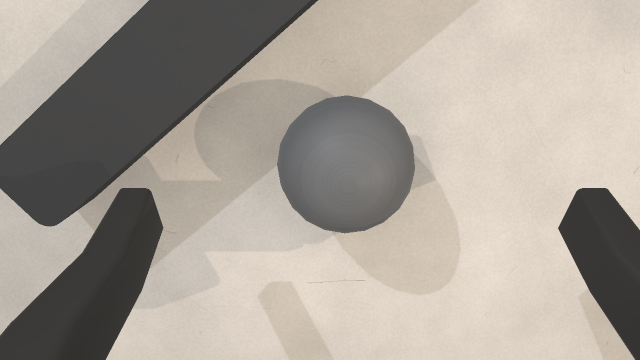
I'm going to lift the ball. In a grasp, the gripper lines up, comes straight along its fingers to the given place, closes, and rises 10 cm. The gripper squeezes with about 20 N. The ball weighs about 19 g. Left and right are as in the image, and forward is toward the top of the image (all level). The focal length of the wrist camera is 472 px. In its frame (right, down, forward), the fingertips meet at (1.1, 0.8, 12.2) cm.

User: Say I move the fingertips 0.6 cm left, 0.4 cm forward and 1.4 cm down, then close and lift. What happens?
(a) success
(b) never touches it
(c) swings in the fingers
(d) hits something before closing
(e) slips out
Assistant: a

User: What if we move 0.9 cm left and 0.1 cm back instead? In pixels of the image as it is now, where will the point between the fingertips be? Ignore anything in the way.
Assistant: (327, 214)

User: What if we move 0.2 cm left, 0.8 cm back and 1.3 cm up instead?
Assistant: (356, 261)

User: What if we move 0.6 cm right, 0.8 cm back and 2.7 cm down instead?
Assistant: (371, 204)

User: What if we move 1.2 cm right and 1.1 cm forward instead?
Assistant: (409, 170)
